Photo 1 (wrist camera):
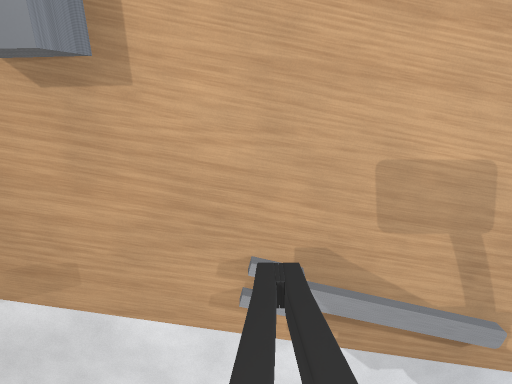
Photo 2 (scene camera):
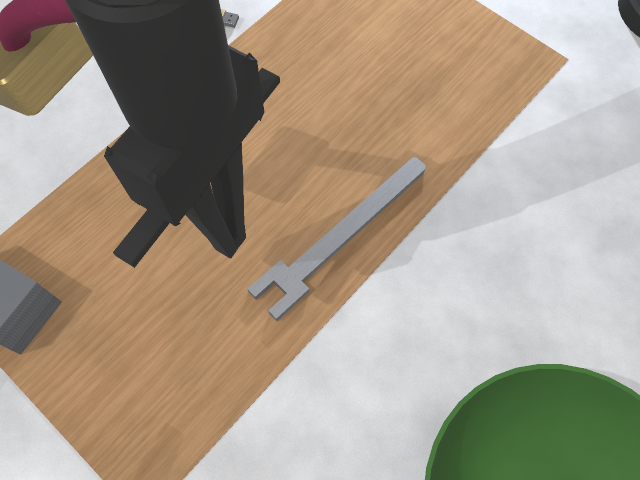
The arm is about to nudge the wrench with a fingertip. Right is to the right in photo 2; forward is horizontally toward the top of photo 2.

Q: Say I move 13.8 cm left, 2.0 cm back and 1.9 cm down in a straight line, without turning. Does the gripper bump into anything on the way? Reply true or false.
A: true
